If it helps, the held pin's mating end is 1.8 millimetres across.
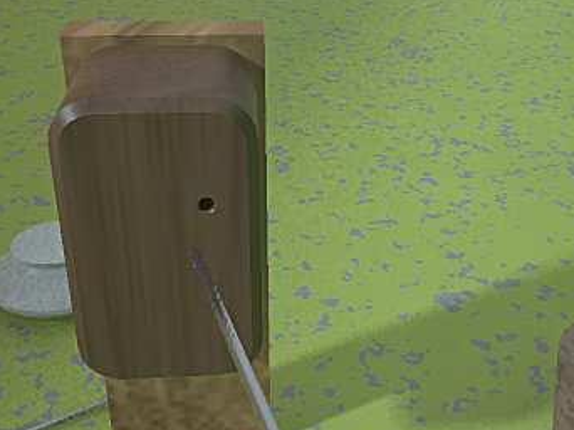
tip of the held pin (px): (191, 245)
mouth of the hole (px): (206, 205)
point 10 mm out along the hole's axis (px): (204, 235)
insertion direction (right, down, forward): [-0.11, -0.46, 0.88]
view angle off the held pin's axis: 36°
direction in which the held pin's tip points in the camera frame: [-0.37, -0.48, 0.80]
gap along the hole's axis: 8.2 mm
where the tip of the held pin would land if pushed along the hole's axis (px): (193, 220)
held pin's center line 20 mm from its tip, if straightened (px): (184, 318)
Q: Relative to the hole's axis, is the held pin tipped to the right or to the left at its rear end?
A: right
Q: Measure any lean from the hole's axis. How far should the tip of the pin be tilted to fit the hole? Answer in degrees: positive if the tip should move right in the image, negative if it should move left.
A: +16°
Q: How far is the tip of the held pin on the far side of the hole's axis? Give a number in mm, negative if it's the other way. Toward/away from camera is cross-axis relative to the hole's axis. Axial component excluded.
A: +3.2
